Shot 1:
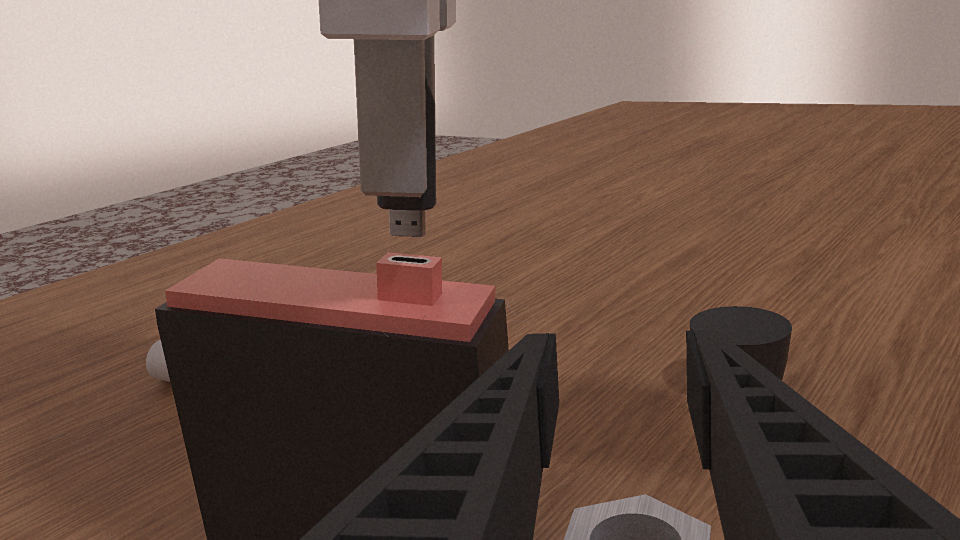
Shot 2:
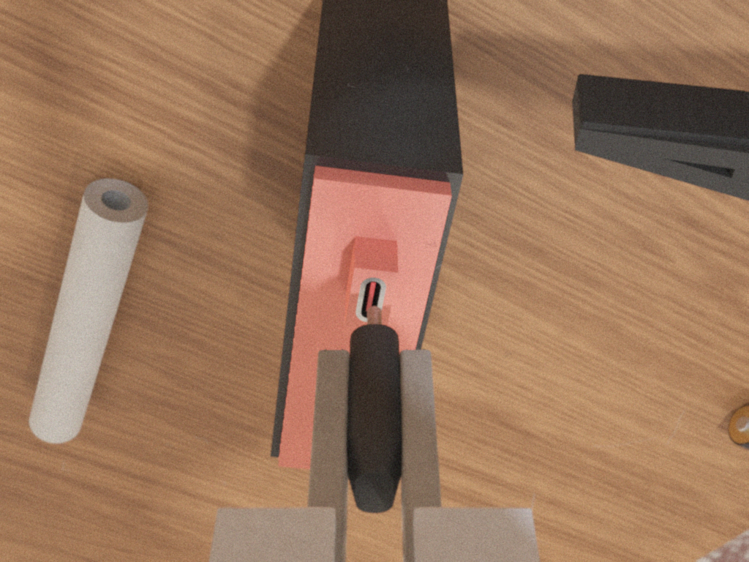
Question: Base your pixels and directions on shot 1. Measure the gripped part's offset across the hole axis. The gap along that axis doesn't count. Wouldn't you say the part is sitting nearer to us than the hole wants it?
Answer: Yes

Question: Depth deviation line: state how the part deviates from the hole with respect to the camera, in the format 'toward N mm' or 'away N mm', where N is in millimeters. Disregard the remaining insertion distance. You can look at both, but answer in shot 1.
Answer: toward 0.6 mm

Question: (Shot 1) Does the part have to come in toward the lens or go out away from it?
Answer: out
